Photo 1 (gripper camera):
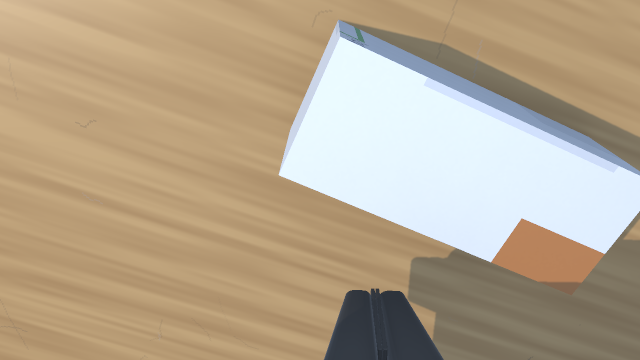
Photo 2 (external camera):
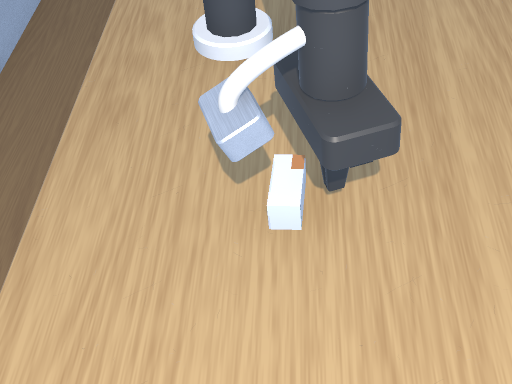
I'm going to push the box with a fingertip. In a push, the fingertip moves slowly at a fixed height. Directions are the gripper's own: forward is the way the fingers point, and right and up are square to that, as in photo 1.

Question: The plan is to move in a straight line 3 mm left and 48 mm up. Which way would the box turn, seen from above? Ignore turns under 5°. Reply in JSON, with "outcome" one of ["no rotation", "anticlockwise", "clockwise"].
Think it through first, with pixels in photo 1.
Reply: The push goes from (373, 314) to (370, 101).
In photo 1, it goes mostly up.
The center of mass is at (451, 153). Projected to the push's height, it's at (459, 165).
The push's line passes left of the center of mass.
Pushing up, left of the center of mass, turns it clockwise.
Answer: {"outcome": "clockwise"}
